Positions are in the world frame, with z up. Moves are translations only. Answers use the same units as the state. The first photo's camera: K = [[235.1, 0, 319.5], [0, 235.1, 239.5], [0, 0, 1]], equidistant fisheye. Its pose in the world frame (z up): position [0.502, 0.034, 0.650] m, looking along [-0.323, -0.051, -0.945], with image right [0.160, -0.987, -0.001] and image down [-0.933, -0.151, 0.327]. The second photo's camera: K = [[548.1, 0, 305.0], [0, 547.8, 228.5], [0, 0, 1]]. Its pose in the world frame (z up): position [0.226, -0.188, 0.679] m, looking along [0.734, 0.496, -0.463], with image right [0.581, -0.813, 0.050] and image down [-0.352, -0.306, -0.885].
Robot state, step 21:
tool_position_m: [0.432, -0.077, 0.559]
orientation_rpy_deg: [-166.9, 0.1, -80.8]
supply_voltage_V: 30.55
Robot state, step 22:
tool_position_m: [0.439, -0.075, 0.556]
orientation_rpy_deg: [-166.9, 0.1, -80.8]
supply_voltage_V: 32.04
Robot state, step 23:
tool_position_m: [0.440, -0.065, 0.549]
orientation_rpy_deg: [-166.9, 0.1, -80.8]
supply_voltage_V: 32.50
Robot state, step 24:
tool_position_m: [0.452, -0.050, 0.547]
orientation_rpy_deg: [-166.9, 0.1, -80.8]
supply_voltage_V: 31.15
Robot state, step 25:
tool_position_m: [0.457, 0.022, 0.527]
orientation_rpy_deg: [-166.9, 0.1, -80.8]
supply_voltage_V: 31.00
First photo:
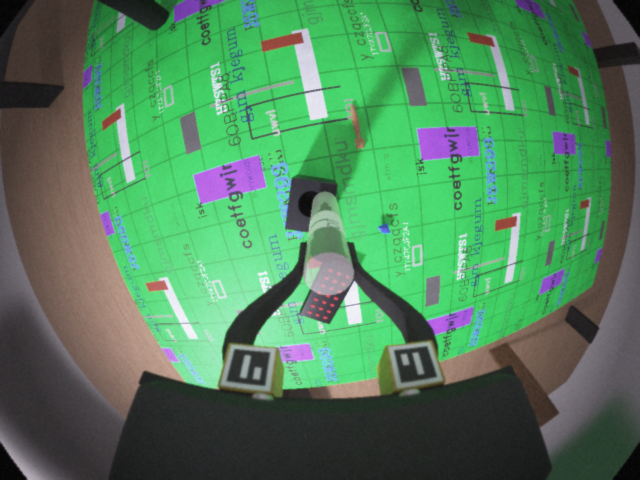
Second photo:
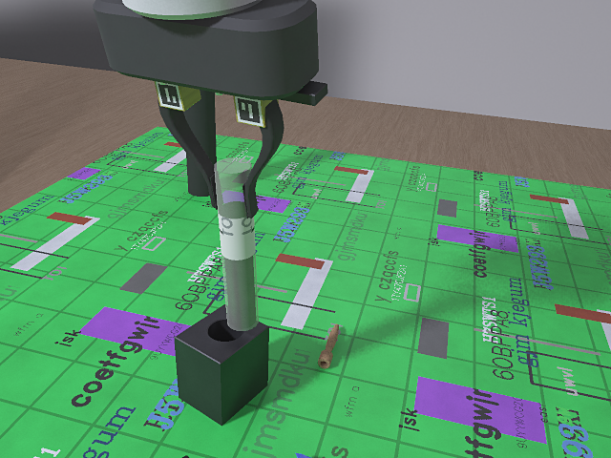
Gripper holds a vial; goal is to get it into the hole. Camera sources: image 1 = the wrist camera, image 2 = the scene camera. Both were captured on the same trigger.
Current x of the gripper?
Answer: 0.457
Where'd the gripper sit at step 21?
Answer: [0.432, -0.077, 0.559]
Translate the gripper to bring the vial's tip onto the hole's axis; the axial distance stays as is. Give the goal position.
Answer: [0.452, 0.034, 0.527]
